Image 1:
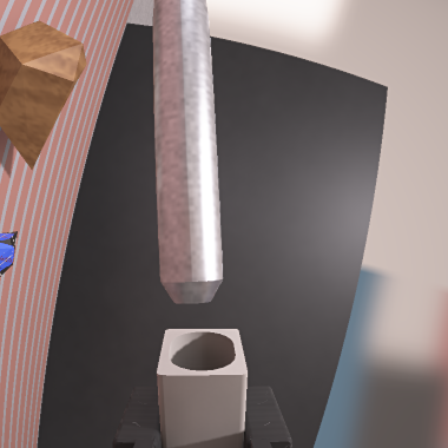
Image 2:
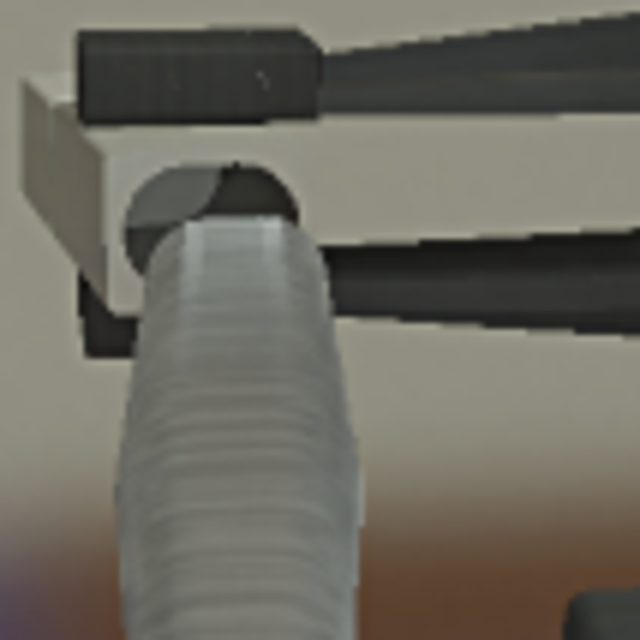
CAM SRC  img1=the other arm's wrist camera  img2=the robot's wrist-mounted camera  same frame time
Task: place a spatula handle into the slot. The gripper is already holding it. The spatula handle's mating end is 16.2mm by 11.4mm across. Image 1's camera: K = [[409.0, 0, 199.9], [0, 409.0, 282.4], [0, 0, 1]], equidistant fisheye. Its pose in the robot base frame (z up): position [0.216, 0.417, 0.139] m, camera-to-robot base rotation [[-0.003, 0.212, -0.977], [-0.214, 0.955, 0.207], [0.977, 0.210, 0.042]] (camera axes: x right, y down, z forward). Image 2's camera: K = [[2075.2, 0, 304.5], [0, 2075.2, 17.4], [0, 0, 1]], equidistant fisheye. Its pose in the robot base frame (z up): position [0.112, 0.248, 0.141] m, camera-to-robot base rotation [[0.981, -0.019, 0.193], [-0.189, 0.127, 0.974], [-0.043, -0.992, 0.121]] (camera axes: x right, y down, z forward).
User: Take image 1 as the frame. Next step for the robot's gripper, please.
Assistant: Tilt the spatula handle's back end 2.1 degrees right and 13.3 degrees towards the camera, pivoting on its leading end. Turn it 2.3 degrees clockwise, as seen from its back end. Move the spatula handle 1.7 mm right. Then push it straight in.
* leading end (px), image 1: (192, 301)
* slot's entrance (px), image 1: (202, 349)
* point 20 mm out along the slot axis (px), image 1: (201, 248)
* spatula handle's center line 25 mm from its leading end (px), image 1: (186, 168)
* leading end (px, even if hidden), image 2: (236, 267)
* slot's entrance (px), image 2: (212, 228)
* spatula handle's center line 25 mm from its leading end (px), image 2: (236, 346)
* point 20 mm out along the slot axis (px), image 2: (262, 272)
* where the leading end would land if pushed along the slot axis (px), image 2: (212, 246)
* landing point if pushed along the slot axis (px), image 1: (193, 349)
